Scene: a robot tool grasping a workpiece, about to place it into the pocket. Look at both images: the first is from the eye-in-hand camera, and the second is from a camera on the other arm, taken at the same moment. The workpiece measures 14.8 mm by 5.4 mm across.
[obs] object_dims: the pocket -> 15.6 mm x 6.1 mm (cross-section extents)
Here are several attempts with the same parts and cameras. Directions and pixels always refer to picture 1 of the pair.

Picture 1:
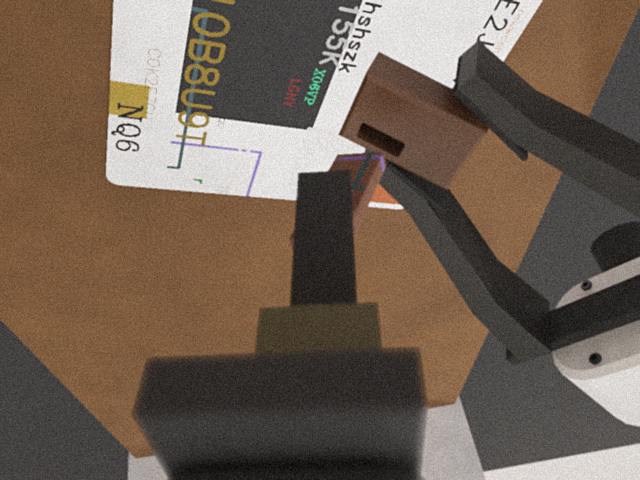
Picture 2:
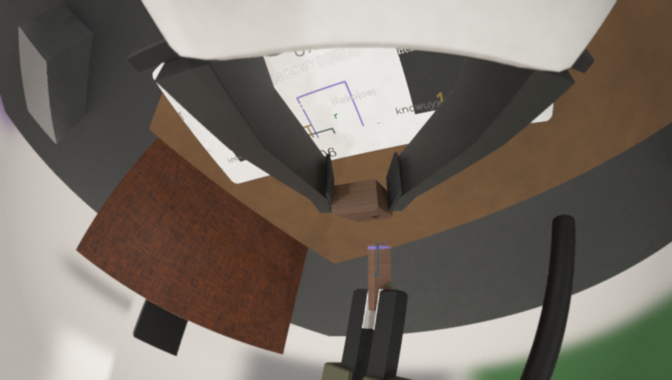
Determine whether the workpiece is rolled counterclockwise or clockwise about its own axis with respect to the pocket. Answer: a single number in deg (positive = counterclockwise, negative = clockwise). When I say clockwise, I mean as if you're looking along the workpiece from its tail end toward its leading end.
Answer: 35
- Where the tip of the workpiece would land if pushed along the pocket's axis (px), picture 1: [374, 133]
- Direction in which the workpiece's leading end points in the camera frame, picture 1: [0.31, -0.62, 0.72]
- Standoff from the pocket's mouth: 15.2 mm

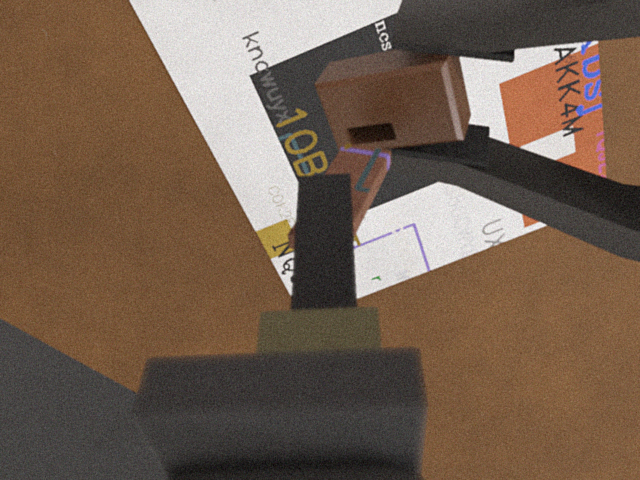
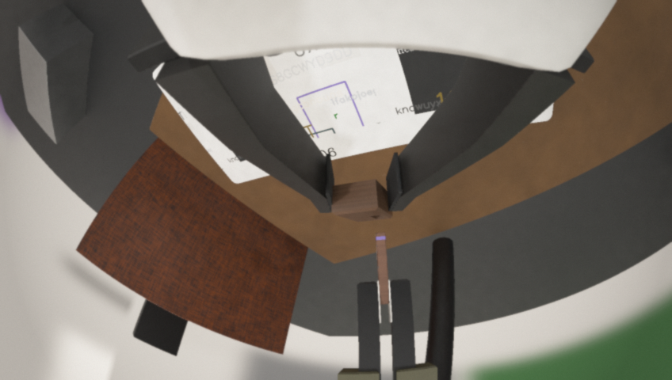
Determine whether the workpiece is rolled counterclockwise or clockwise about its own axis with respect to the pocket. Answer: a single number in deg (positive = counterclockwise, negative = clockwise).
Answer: -16
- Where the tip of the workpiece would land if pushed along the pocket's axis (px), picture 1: [376, 135]
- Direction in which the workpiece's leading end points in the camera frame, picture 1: [0.37, -0.66, 0.65]
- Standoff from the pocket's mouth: 9.9 mm

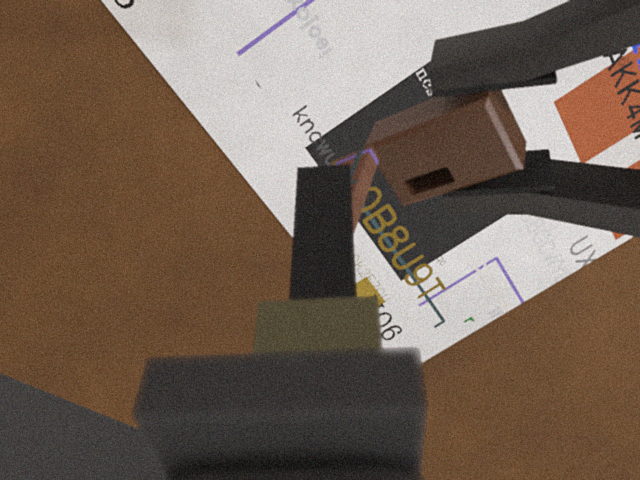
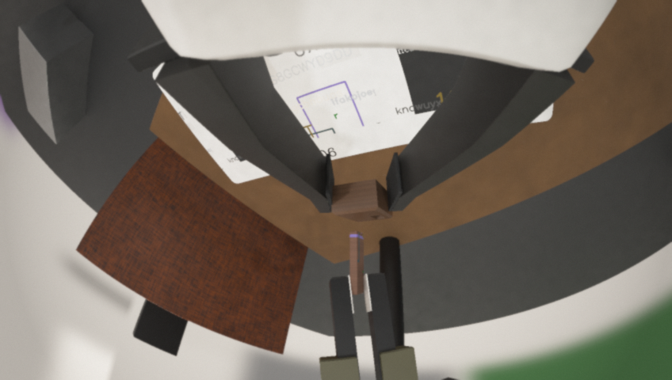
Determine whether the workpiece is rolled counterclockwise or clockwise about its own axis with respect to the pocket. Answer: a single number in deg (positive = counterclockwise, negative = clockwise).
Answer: -1
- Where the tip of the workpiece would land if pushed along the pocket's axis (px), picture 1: [360, 147]
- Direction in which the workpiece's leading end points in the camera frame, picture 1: [0.25, -0.62, 0.75]
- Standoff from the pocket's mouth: 7.0 mm

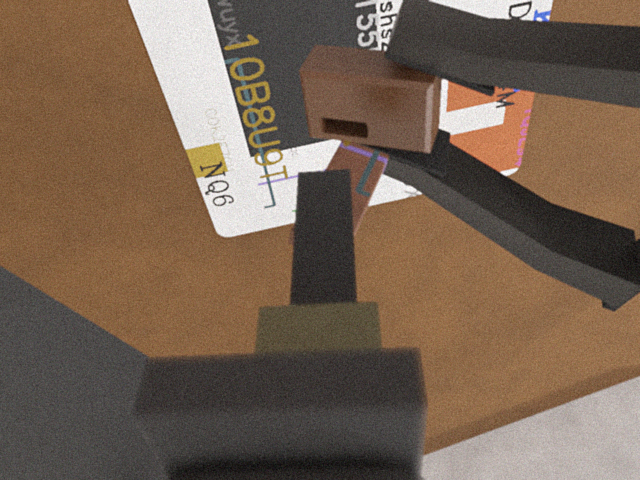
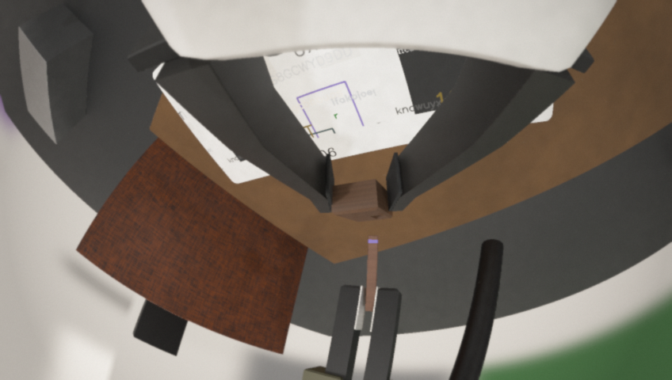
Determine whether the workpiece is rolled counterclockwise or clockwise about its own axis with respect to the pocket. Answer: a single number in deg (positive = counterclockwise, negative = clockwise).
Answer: -14
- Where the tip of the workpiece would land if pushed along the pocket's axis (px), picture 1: [374, 128]
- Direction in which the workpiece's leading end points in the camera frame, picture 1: [0.33, -0.66, 0.67]
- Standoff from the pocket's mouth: 11.9 mm

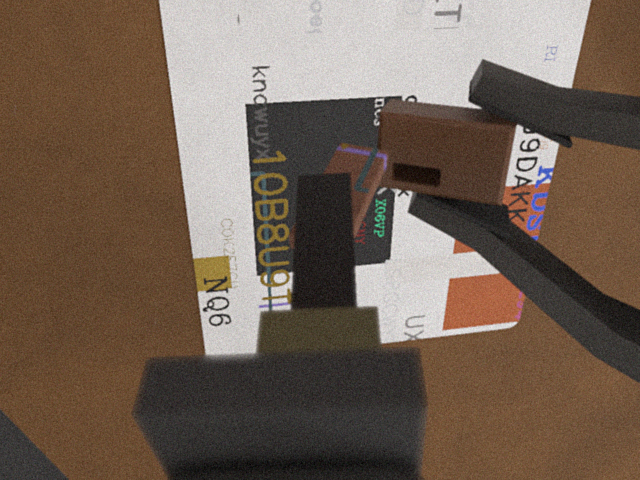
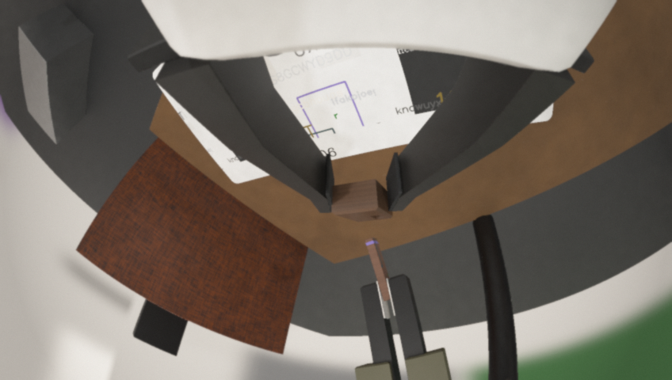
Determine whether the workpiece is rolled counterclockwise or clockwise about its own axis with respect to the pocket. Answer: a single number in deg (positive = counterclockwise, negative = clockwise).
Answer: -3
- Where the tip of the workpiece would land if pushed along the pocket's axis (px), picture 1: [374, 140]
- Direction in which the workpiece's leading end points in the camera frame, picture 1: [0.33, -0.66, 0.67]
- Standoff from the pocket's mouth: 12.1 mm

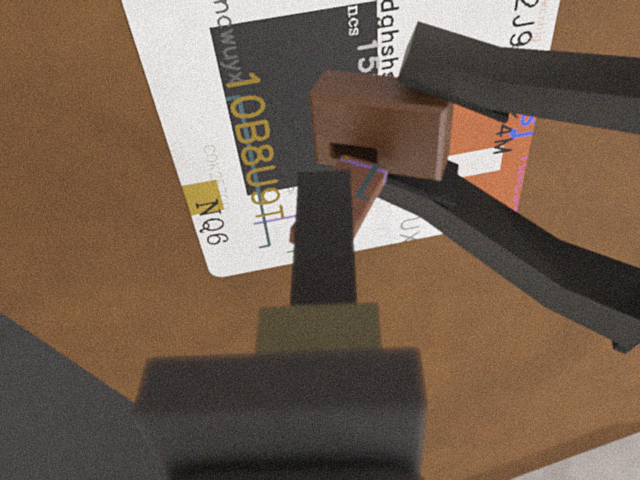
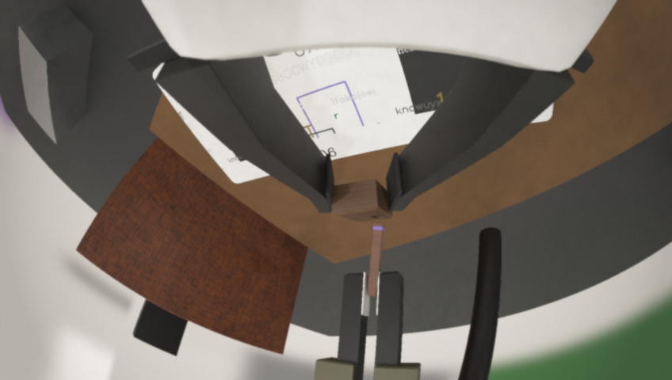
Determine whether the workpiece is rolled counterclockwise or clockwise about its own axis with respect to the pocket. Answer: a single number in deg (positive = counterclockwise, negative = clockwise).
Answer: -8
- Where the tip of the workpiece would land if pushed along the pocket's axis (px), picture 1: [368, 159]
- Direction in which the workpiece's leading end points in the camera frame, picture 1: [0.34, -0.55, 0.76]
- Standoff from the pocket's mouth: 4.5 mm
